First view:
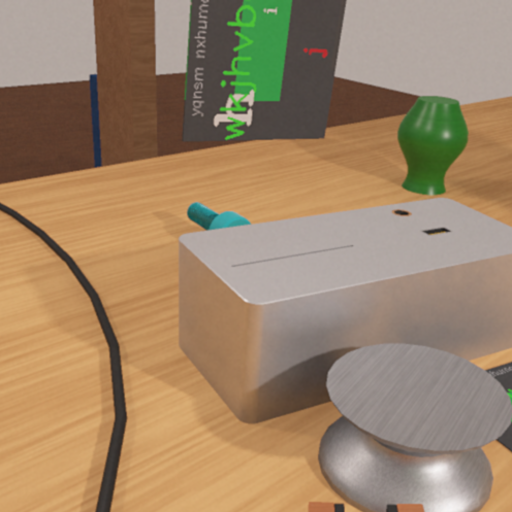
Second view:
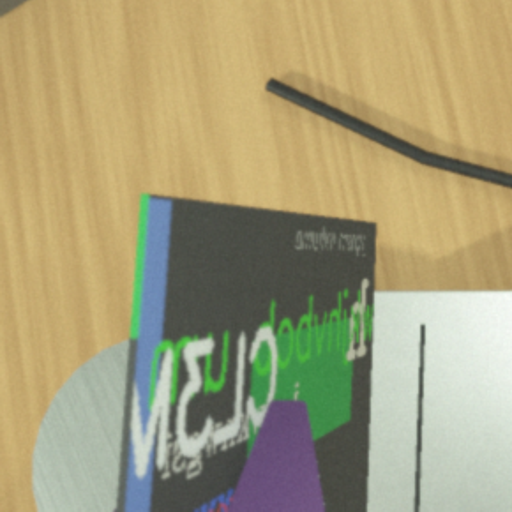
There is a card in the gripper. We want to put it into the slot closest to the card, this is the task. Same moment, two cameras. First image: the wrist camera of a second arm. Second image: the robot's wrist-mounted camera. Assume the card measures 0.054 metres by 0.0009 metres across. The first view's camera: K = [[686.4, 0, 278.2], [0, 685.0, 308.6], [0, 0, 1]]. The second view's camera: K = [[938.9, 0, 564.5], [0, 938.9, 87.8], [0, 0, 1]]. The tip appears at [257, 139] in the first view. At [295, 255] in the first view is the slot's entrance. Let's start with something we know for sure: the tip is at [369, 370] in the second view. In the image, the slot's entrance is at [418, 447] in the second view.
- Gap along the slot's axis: 46.1 mm
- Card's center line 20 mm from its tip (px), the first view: [264, 78]
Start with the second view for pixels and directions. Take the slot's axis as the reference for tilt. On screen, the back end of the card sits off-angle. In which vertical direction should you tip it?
Up
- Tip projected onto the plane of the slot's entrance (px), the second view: [416, 356]
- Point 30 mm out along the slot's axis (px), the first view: [301, 179]
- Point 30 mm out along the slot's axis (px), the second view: [390, 470]
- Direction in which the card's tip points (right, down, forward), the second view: [0.07, 0.17, 0.98]
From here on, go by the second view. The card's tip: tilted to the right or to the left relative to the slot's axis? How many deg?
2° right
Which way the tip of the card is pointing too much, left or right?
It points too much to the right.
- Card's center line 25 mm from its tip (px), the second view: [326, 389]
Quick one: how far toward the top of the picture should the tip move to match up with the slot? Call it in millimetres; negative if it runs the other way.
-20.0
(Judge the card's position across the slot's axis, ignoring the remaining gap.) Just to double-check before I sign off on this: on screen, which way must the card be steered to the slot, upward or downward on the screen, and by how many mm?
Downward, 20.0 mm
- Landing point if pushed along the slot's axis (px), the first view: [250, 264]
